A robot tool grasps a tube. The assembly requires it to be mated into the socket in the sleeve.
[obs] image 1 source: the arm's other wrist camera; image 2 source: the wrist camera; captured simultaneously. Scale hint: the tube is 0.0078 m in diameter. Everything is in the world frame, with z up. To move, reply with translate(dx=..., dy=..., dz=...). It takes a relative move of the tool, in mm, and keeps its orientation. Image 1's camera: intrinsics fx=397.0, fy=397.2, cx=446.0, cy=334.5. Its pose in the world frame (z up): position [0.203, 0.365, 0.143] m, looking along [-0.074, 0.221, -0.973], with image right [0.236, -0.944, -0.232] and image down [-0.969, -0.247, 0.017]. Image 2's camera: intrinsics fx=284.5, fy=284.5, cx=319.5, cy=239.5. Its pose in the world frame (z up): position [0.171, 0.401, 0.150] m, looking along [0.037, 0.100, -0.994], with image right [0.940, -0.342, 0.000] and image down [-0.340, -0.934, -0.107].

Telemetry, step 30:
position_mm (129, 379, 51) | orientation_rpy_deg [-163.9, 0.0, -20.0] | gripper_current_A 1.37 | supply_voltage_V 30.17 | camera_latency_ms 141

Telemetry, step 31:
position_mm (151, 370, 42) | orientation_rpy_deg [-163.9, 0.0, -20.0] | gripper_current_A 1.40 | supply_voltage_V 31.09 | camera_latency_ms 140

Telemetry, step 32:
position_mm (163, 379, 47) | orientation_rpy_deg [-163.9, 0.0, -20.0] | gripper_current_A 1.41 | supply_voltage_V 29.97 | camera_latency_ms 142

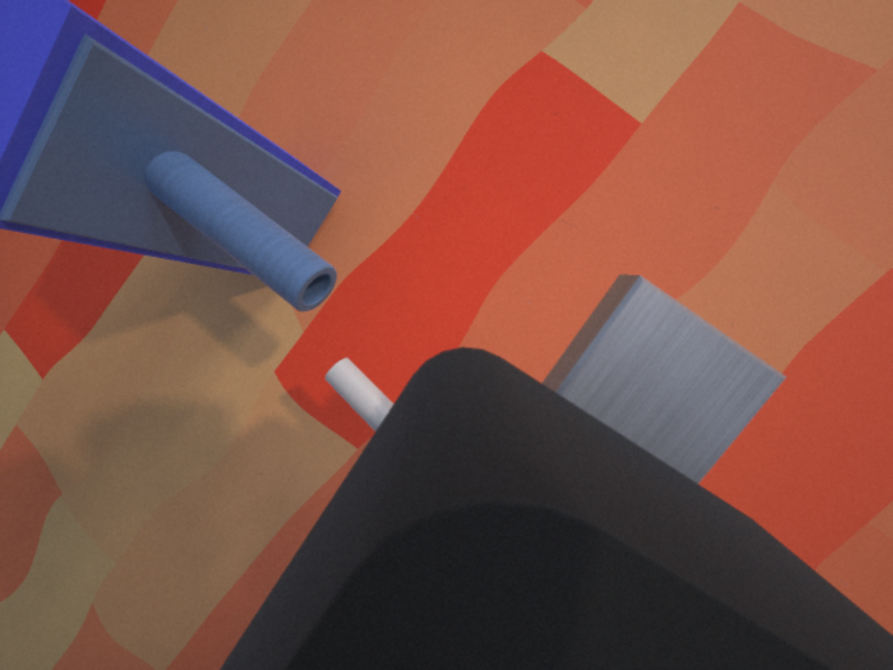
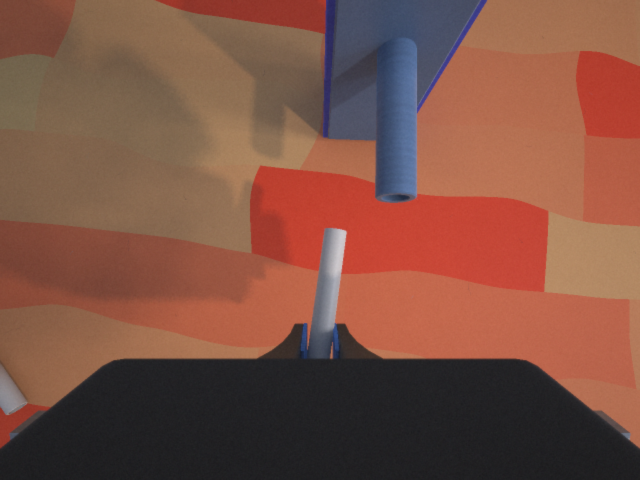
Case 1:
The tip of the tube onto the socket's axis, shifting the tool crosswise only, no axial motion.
translate(dx=16, dy=-6, dz=14)

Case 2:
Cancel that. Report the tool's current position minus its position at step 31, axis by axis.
(12, 9, 5)
